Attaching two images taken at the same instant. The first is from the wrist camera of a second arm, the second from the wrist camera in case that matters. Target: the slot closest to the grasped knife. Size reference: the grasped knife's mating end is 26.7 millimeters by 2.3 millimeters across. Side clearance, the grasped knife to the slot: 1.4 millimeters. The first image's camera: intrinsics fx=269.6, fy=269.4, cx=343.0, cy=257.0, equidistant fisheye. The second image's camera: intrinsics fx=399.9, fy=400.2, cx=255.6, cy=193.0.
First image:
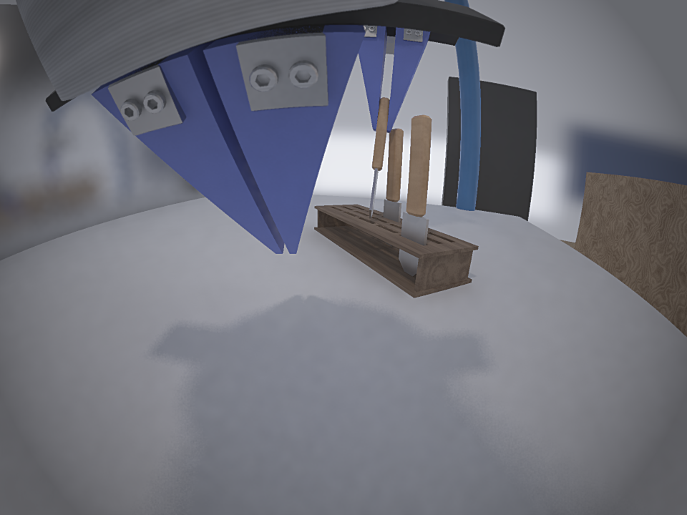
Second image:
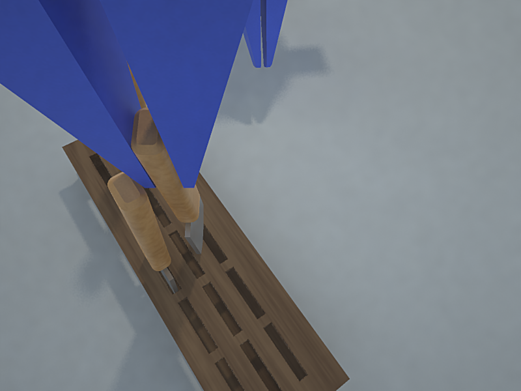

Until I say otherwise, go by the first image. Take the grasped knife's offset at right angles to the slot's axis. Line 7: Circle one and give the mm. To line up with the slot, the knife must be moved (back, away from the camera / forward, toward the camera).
Back, away from the camera, 3.3 mm
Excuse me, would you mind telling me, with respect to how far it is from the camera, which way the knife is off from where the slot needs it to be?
Too near the camera
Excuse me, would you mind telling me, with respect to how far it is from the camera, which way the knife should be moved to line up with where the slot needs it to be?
Farther from the camera
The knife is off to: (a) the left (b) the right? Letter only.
b
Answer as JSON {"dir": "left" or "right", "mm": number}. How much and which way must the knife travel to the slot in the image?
{"dir": "left", "mm": 3.6}
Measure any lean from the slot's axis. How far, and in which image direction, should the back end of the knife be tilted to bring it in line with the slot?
5° to the left
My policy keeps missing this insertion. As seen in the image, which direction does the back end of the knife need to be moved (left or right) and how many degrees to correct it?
Left, 5 degrees
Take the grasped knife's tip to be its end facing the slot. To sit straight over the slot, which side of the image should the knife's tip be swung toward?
Right
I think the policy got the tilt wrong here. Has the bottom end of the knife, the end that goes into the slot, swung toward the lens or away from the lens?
toward
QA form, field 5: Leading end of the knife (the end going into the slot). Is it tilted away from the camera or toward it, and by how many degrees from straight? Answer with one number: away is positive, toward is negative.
-7°
